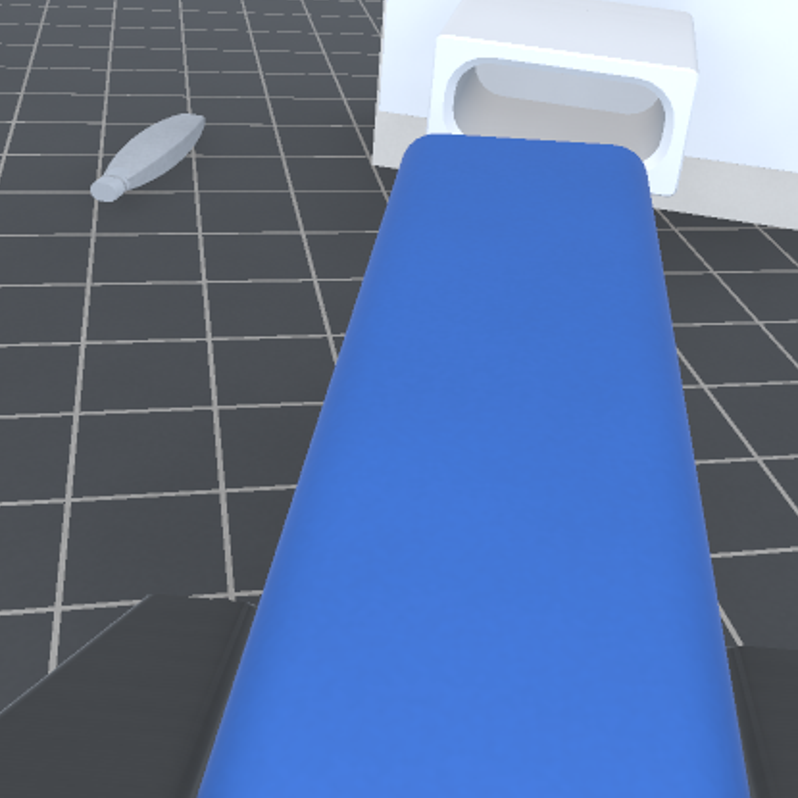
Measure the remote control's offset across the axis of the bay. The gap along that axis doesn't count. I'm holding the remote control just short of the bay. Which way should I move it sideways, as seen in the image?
Right.

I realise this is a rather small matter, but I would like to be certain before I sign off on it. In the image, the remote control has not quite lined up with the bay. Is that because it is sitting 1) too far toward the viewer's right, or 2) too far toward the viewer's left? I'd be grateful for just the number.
2

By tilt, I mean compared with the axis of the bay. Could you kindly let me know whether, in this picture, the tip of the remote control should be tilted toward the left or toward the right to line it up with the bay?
The tip should be tilted toward the right.

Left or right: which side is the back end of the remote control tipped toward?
Right

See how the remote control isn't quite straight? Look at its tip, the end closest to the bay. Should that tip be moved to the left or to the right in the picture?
Right

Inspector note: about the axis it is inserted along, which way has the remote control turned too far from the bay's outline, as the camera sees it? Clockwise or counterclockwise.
counterclockwise

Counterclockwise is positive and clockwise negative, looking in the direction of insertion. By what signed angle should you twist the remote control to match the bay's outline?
-3°

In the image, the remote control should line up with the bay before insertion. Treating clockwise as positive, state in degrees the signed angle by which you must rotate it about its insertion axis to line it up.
+3°

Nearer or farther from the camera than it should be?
nearer
